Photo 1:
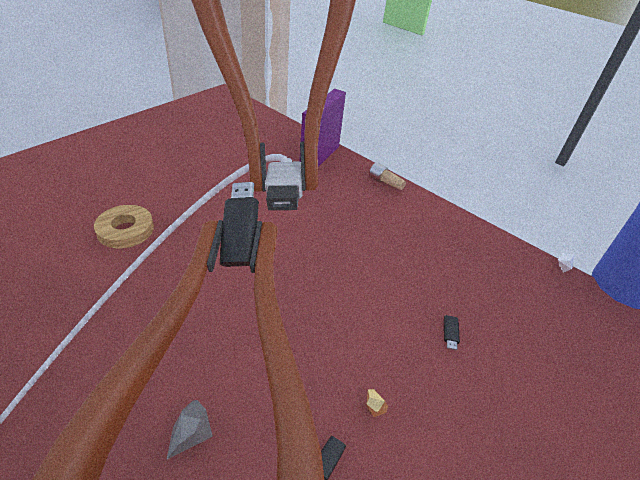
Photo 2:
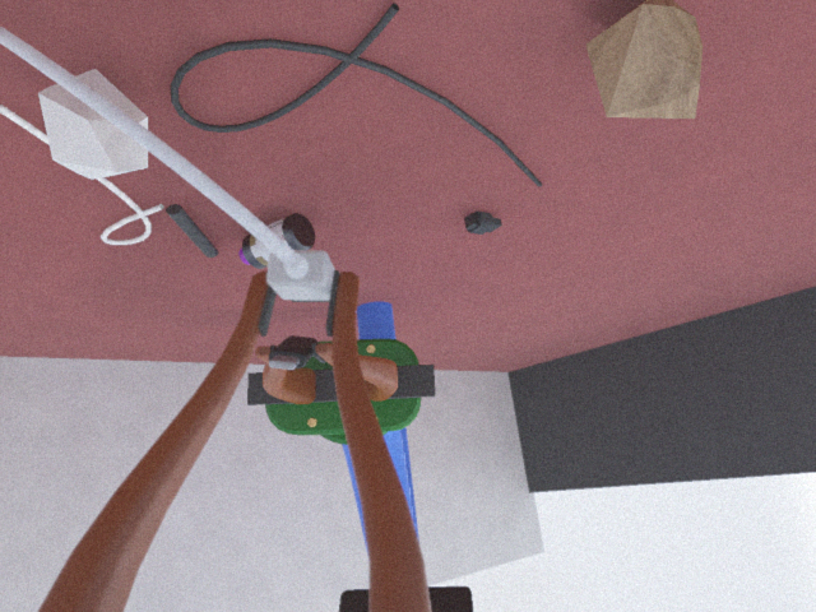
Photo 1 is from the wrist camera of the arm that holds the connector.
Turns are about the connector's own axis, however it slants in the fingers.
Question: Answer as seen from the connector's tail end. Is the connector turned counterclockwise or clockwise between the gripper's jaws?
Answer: counterclockwise
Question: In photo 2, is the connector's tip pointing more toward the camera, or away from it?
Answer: toward
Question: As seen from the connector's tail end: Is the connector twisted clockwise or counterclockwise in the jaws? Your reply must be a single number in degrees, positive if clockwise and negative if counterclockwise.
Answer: -9
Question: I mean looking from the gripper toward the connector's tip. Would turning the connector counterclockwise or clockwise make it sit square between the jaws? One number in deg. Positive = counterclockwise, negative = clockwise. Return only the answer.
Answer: -9
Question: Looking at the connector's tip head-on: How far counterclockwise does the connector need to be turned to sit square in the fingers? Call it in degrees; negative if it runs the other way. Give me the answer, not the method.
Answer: 9
